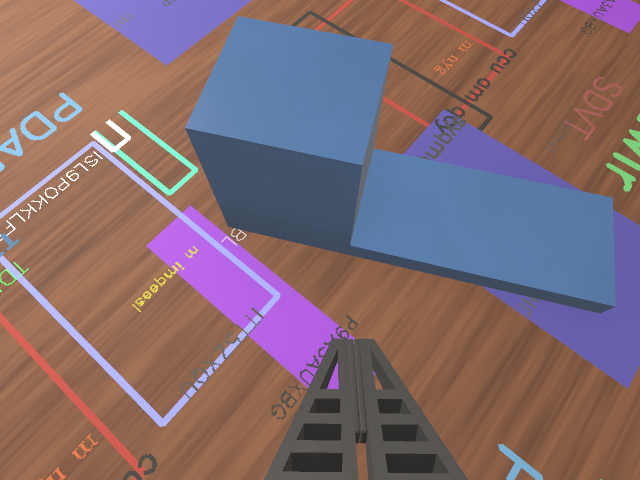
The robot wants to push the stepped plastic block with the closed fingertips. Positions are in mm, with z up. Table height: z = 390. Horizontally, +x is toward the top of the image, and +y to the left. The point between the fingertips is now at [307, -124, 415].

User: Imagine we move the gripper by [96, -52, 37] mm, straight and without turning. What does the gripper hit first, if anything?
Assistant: Nothing
